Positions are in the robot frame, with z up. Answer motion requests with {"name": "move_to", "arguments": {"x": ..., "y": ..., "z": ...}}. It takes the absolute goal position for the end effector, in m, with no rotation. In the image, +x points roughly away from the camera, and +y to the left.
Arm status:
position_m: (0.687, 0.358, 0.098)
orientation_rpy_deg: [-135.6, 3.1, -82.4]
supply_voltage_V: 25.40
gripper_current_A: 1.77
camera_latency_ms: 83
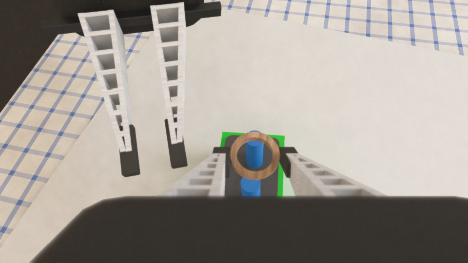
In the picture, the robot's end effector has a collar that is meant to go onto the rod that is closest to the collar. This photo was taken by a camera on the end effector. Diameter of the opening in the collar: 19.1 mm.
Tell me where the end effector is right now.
(0.687, 0.358, 0.098)
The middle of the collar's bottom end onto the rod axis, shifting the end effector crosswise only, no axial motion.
{"name": "move_to", "arguments": {"x": 0.684, "y": 0.360, "z": 0.098}}
